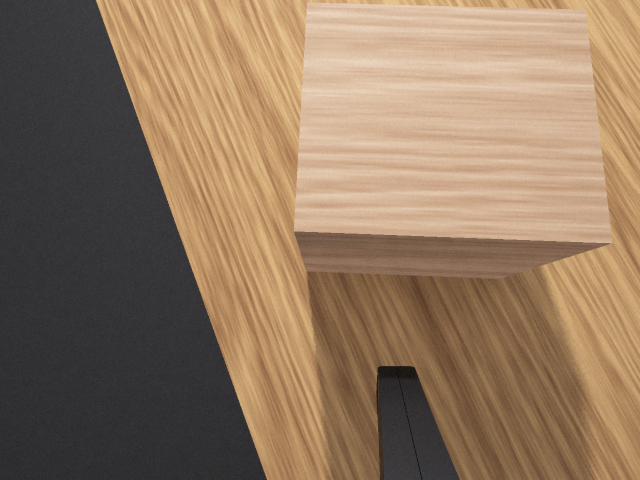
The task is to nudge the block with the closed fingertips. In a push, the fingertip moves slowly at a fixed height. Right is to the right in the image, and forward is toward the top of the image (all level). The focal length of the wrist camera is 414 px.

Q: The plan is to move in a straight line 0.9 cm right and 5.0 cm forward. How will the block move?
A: It slides along with almost no turn.

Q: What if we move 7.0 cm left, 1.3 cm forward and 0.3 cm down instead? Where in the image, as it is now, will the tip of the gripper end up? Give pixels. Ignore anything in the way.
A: [156, 331]

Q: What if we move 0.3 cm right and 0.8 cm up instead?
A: [409, 380]

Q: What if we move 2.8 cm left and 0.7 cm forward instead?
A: [297, 351]

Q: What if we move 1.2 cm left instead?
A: [350, 376]

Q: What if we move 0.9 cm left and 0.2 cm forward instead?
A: [361, 368]
